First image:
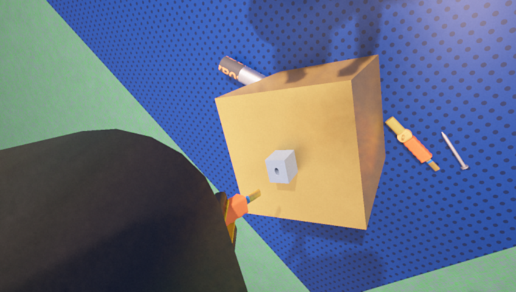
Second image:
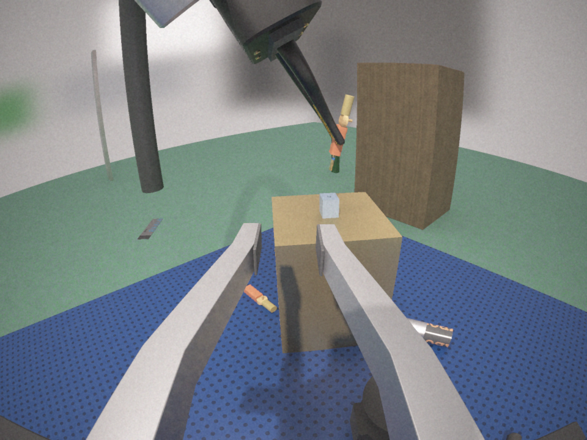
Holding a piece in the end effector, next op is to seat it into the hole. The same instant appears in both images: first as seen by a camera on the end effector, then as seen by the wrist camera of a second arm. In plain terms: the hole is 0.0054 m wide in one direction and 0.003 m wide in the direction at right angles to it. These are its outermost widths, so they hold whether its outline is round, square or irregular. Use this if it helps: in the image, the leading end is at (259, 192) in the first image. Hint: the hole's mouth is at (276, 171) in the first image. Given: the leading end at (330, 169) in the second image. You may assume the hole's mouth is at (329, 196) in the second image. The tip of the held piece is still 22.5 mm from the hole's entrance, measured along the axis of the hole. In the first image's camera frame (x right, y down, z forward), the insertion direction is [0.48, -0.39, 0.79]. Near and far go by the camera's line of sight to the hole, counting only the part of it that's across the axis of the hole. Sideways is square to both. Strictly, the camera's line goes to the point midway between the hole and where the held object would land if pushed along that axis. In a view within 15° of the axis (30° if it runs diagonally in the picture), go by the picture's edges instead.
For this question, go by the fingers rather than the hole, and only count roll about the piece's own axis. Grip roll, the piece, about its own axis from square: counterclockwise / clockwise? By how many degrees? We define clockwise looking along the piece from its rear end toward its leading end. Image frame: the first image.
Hard to tell from this view: somewhere between 12° clockwise and 29° counterclockwise. A closer look or another angle would help.

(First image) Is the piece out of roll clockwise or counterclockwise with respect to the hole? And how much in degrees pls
Can't tell exactly from this view: somewhere between 22° clockwise and 18° counterclockwise. I'd look again from closer, or from another side.

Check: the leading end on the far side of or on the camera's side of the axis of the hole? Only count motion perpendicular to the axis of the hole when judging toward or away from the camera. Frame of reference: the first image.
Far side

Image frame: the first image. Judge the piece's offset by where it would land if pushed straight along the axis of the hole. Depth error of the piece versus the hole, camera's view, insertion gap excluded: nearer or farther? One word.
farther

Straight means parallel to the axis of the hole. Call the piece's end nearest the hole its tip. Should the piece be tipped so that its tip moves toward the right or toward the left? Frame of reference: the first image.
Its tip should move toward the left.

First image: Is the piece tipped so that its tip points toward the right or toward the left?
Its tip points toward the right.

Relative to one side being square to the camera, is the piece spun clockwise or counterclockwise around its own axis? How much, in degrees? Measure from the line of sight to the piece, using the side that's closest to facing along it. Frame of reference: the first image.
Hard to tell from this view: probably between 67° clockwise and 27° clockwise. I'd look again from closer, or from another side.
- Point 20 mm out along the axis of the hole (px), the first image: (262, 187)
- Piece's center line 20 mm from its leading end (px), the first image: (233, 208)
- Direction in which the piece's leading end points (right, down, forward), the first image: [0.68, -0.31, 0.67]
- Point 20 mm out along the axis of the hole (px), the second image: (329, 173)
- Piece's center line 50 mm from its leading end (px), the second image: (346, 110)
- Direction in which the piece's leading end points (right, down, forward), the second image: [-0.21, 0.86, 0.47]
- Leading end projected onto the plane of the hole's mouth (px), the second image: (329, 195)
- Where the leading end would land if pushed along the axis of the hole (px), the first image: (276, 174)

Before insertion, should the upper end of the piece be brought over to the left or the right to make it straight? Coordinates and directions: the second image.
left

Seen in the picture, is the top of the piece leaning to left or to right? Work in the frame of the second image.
right
